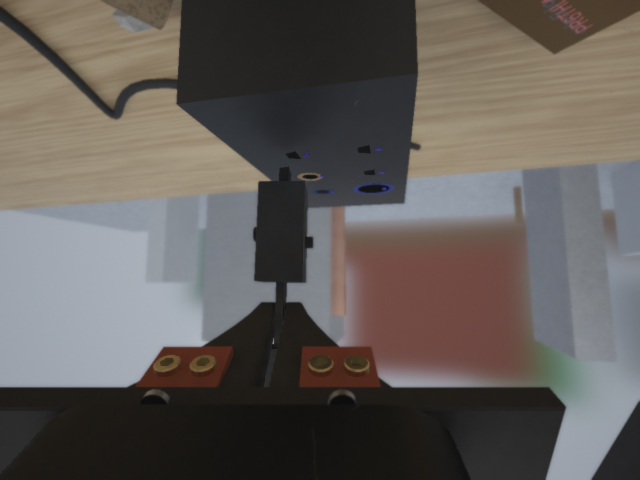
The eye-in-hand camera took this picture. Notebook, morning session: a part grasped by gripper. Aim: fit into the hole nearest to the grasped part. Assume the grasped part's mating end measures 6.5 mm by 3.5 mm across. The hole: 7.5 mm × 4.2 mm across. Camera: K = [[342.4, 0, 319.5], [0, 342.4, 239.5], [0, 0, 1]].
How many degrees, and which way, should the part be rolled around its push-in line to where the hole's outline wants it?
10.3° counterclockwise.
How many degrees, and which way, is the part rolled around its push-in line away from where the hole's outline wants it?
10.3° clockwise.
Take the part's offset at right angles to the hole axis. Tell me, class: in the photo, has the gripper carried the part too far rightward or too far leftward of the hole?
It has carried it too far leftward.
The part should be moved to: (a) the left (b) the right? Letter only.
b
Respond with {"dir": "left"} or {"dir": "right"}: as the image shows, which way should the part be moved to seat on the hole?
{"dir": "right"}
